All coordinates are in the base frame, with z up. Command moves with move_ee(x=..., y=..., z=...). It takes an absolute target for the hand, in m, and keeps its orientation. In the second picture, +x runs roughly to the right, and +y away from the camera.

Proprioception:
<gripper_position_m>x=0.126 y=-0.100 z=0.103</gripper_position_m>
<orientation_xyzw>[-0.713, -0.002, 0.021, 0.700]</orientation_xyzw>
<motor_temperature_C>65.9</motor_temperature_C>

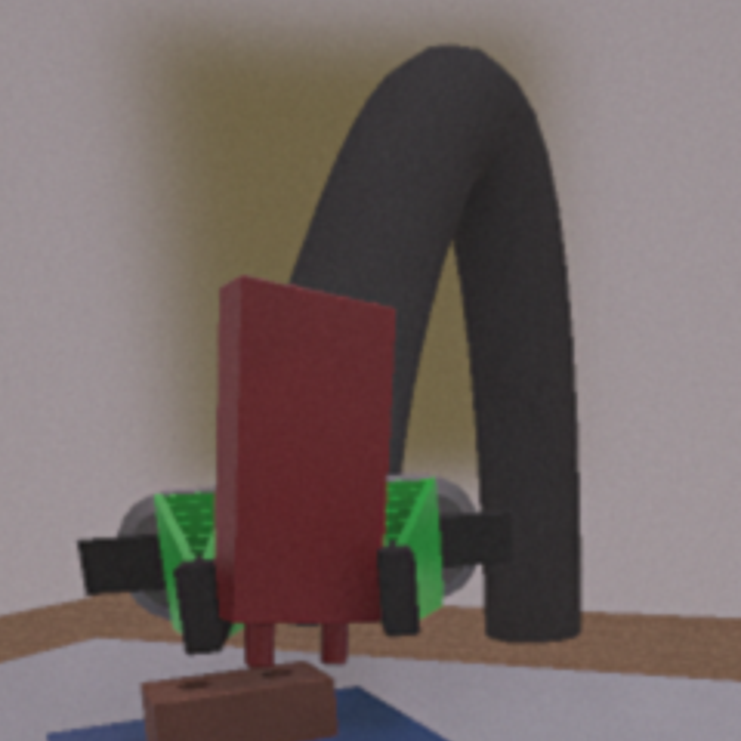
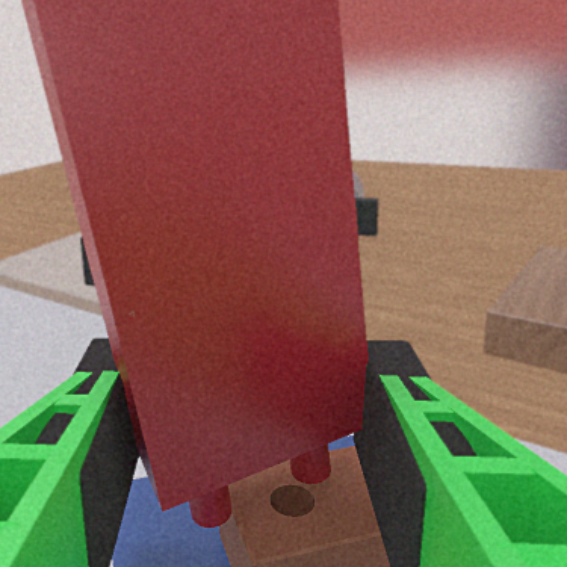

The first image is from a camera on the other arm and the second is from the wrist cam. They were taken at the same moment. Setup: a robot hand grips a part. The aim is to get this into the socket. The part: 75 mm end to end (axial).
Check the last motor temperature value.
65.9 C
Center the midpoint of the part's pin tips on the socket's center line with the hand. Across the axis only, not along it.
move_ee(x=0.138, y=-0.097, z=0.103)
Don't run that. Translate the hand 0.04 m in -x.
move_ee(x=0.086, y=-0.100, z=0.103)
